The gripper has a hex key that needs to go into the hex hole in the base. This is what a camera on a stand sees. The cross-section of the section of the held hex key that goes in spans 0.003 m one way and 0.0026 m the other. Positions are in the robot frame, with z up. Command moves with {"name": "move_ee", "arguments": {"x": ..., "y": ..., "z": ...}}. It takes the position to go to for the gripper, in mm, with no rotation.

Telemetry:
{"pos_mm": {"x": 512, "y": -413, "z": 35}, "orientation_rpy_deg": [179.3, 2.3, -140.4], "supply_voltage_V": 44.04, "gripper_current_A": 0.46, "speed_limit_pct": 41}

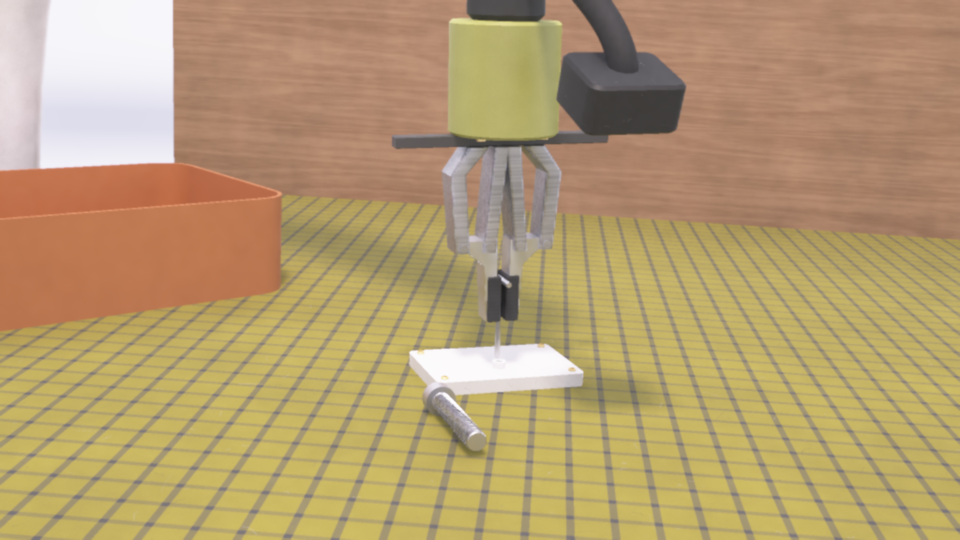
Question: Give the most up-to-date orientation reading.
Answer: [179.3, 2.3, -140.4]

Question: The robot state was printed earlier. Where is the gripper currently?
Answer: {"x": 512, "y": -413, "z": 35}

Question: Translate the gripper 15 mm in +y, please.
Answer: {"name": "move_ee", "arguments": {"x": 512, "y": -398, "z": 35}}
